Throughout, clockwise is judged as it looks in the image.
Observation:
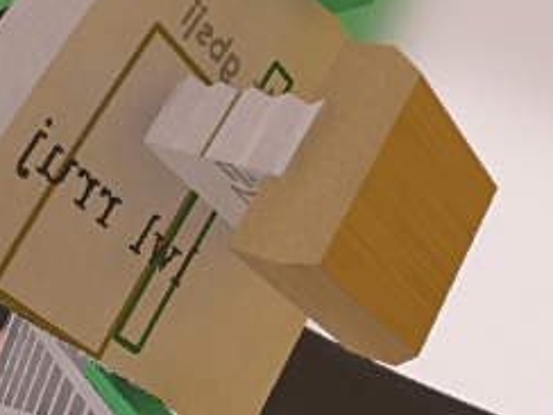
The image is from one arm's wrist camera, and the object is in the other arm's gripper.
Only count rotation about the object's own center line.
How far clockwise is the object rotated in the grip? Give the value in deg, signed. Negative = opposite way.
12
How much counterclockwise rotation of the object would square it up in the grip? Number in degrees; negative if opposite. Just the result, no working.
12
